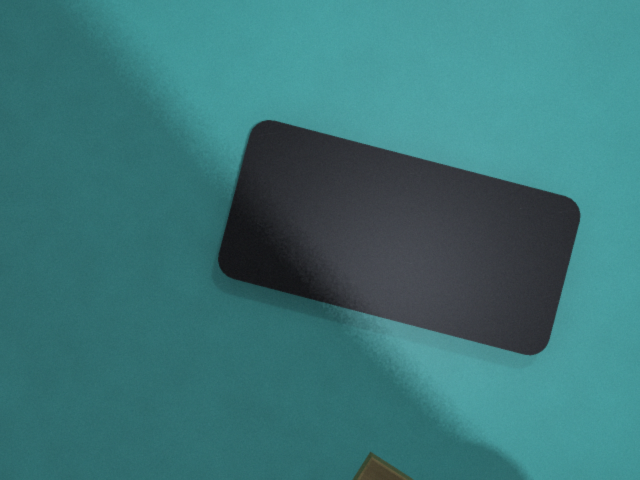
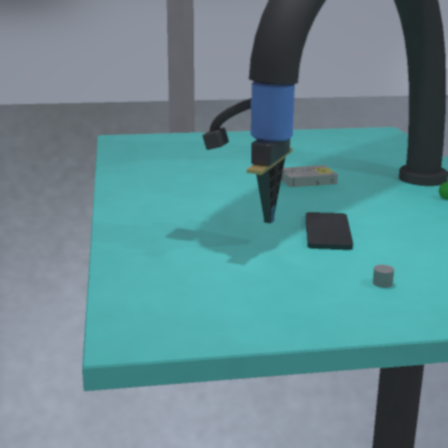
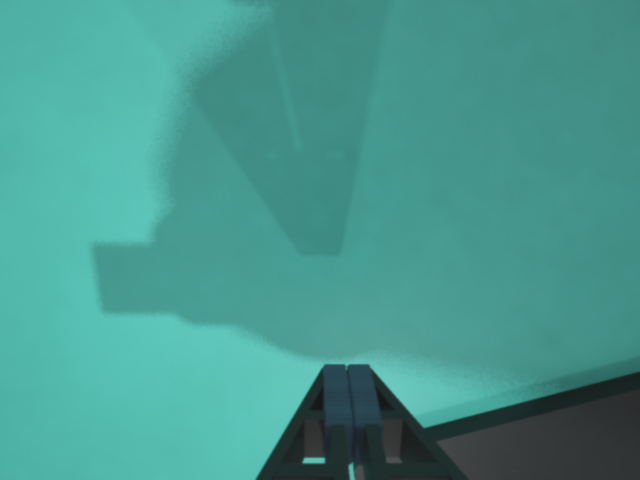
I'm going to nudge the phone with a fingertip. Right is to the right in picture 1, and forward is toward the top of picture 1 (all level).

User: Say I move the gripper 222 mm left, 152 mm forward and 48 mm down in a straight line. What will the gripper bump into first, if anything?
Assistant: The table
